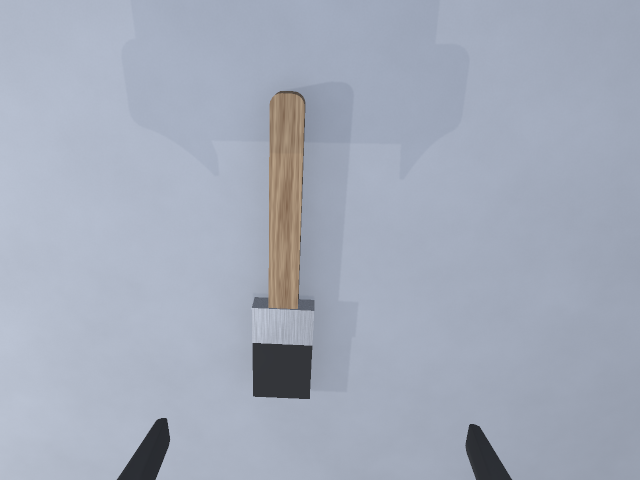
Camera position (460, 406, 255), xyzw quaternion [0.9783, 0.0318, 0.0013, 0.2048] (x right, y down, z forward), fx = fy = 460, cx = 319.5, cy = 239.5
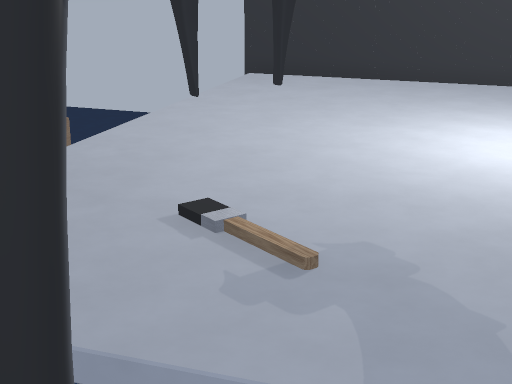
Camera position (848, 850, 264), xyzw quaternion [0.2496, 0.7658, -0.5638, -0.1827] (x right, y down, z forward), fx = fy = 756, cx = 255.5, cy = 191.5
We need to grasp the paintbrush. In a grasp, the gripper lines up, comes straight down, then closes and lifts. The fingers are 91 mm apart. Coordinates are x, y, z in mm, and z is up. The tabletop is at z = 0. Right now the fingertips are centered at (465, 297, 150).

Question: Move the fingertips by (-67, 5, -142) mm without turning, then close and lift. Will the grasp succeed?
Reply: No

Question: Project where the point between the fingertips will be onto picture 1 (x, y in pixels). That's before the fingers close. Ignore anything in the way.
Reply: (207, 228)

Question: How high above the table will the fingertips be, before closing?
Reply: 8 mm

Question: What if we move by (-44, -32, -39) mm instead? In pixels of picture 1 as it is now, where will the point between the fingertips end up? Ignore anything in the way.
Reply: (208, 410)

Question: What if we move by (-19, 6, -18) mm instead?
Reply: (264, 374)
